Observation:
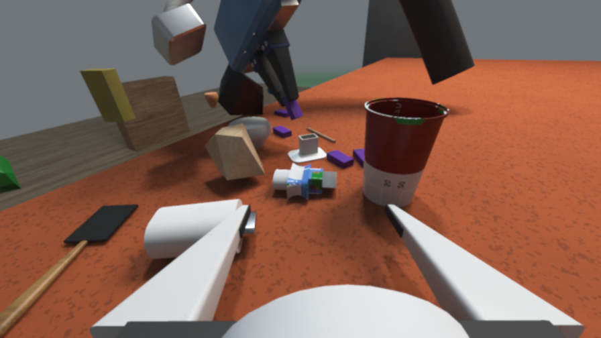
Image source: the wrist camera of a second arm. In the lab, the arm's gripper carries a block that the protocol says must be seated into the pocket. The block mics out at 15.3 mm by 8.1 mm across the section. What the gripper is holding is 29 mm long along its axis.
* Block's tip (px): (297, 118)
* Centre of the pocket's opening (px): (308, 136)
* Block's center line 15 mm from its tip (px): (292, 106)
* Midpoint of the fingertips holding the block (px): (290, 102)
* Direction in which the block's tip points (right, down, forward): [0.41, 0.90, 0.12]
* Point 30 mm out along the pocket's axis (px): (308, 111)
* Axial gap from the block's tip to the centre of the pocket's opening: 17 mm
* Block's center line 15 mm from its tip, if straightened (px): (296, 105)
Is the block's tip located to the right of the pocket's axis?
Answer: No
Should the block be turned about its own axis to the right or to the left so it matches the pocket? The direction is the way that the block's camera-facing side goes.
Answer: Left
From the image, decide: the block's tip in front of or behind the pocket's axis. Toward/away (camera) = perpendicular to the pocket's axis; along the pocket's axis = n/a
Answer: Behind
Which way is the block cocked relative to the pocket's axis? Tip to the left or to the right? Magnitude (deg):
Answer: 23° right
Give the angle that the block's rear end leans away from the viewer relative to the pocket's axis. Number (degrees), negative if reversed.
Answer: 23
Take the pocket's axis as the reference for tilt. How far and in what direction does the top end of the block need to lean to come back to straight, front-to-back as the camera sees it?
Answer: 23° toward the camera
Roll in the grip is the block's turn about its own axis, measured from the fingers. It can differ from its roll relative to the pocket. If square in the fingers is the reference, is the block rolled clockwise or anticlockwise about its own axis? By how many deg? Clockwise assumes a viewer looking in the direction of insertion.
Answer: Hard to tell from this view: somewhere between 20° clockwise and 18° anticlockwise. I'd look again from closer, or from another side.
